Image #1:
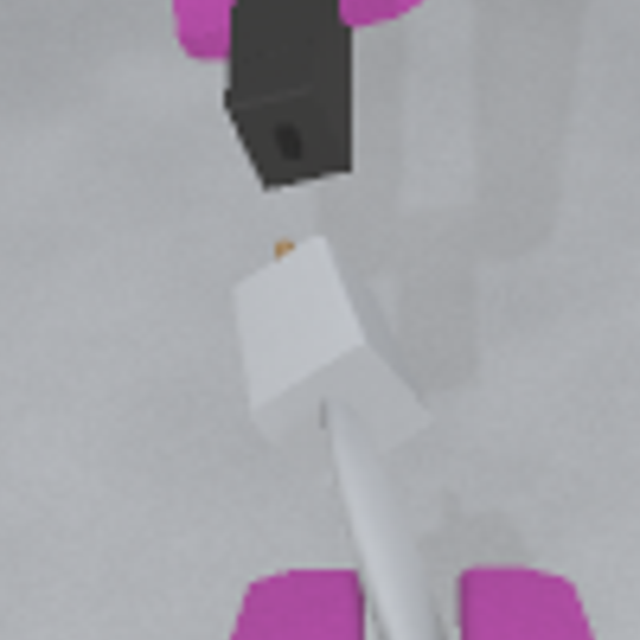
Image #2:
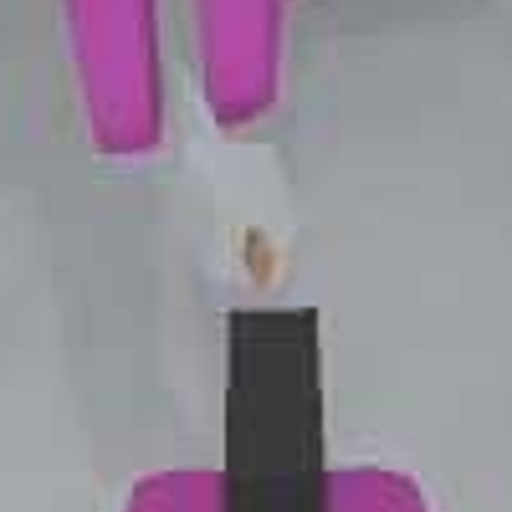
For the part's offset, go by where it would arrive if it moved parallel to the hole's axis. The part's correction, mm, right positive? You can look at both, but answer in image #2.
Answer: 0.8 mm

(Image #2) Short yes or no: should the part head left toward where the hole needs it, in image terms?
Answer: No

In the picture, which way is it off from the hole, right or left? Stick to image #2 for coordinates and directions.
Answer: left

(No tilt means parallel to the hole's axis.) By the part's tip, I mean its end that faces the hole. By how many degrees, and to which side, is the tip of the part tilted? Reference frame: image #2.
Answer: 14° to the right

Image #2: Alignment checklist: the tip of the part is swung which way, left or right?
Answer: right
